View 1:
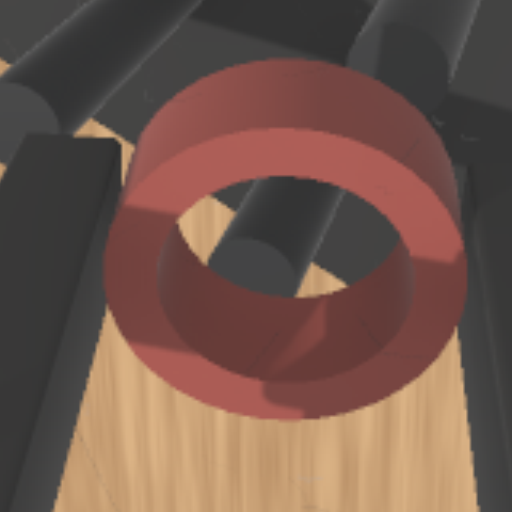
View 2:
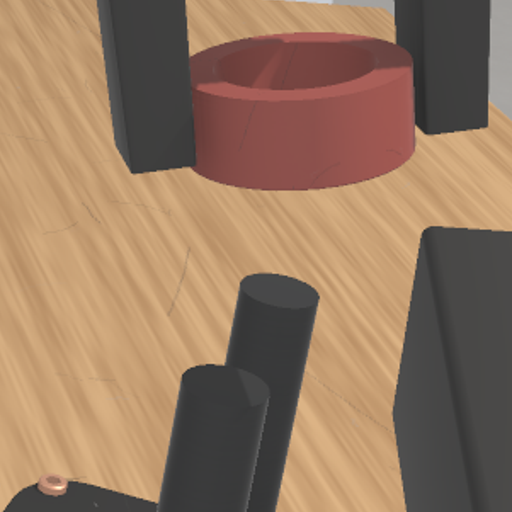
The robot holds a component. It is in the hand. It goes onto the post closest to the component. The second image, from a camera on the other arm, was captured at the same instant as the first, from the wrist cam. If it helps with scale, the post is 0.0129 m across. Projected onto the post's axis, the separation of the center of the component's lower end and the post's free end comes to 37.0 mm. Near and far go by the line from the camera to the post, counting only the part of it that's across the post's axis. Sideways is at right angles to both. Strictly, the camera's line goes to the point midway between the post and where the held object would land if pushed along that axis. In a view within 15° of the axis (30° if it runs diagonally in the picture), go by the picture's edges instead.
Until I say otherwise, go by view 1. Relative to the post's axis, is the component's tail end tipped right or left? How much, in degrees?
right, 13 degrees
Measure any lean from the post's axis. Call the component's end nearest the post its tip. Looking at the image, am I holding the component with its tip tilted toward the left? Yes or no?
Yes
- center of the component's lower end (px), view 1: [291, 204]
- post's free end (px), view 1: [397, 72]
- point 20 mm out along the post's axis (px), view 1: [364, 143]
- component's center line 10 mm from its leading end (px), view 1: [286, 267]
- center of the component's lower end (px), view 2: [299, 151]
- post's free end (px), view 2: [225, 385]
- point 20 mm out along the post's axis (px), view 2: [250, 259]
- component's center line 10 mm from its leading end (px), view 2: [296, 82]
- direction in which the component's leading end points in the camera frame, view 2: [0.07, 0.95, 0.31]
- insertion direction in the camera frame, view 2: [-0.16, 0.93, 0.33]
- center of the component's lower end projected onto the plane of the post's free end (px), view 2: [252, 389]
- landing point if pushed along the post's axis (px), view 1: [368, 60]
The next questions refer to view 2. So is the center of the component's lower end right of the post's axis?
yes
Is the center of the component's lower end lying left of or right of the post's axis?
right
